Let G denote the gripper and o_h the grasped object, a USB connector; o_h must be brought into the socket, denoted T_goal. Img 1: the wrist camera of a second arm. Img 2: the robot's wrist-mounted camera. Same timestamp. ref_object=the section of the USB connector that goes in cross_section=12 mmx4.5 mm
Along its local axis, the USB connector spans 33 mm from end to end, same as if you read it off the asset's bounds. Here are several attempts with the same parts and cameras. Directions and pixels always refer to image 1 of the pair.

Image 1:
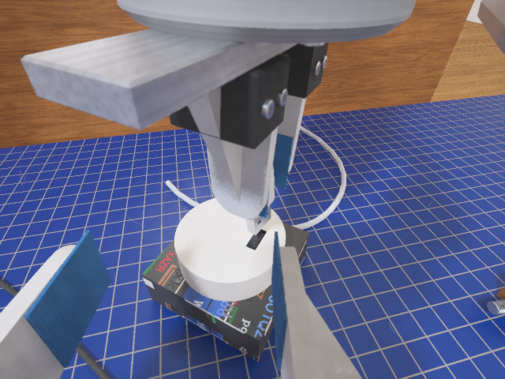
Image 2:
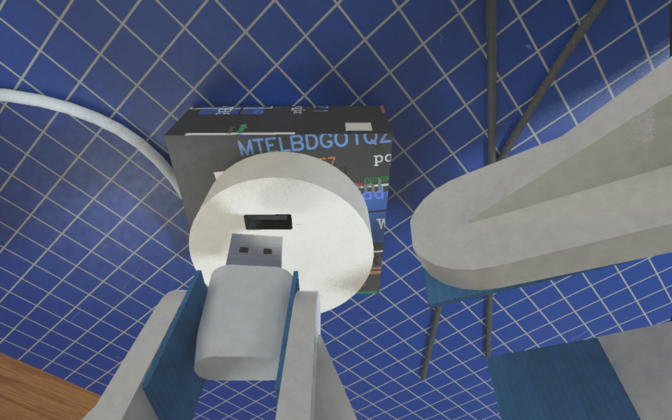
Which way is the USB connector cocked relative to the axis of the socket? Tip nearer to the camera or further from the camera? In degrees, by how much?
Further, 3 deg
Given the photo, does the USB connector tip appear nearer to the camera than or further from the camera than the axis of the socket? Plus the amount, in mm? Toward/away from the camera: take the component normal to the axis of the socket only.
Further, 1 mm
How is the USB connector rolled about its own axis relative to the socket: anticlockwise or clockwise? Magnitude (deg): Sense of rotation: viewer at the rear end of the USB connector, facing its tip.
Clockwise, 10 deg
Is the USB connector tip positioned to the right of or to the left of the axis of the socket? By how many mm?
Right, 1 mm
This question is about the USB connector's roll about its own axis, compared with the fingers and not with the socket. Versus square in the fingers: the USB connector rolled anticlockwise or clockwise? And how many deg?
Clockwise, 10 deg
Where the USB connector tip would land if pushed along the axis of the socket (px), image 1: (259, 237)
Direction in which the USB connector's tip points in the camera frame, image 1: [0.08, 0.73, 0.67]
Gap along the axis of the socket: 9 mm

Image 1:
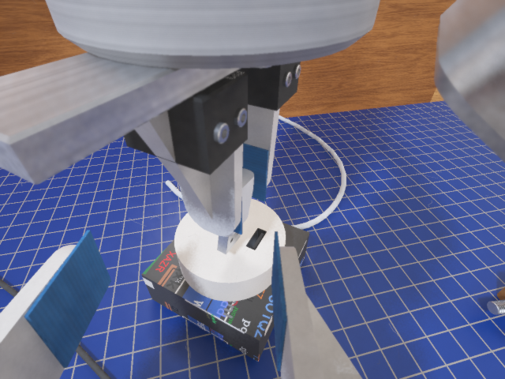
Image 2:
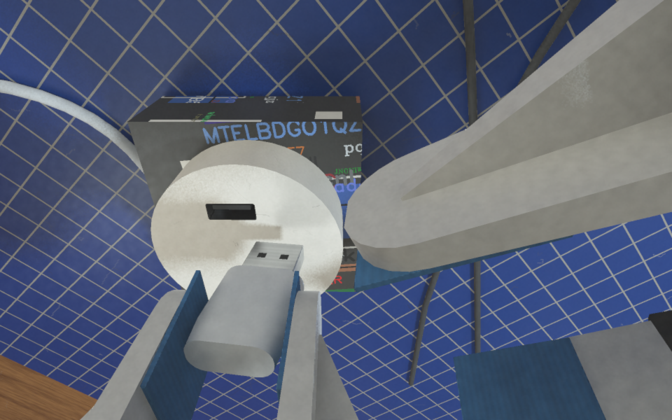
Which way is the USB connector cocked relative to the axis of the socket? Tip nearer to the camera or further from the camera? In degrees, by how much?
Nearer, 3 deg
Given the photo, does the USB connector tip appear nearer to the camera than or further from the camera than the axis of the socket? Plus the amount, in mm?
Nearer, 8 mm
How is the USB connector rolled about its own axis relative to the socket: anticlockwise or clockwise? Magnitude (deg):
0 deg
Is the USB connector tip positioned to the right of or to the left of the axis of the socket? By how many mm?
Left, 12 mm
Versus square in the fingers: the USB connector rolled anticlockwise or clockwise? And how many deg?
0 deg
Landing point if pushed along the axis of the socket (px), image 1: (229, 253)
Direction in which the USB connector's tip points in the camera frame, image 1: [-0.14, 0.80, 0.59]
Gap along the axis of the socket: 7 mm
